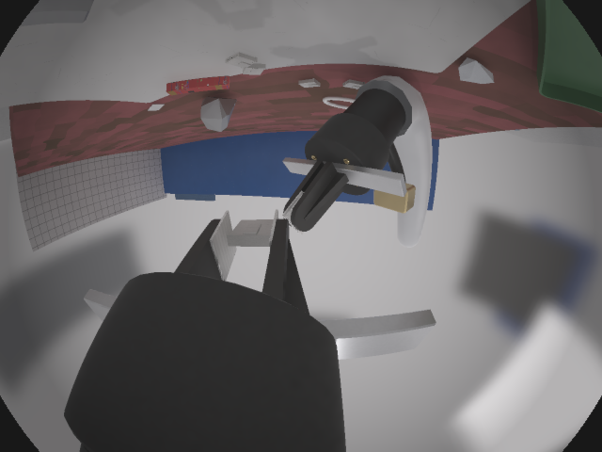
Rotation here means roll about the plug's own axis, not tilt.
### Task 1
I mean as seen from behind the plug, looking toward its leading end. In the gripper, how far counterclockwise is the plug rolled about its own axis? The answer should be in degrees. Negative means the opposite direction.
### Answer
0
